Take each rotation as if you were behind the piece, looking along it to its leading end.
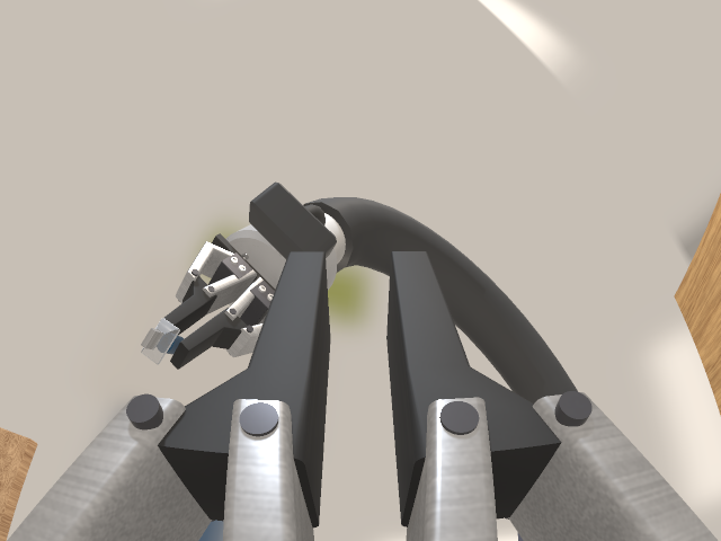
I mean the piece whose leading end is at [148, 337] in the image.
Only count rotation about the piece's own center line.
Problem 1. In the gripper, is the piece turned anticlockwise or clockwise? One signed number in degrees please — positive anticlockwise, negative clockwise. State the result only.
-12
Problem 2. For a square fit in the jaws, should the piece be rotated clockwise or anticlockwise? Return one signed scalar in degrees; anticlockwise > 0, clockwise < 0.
12
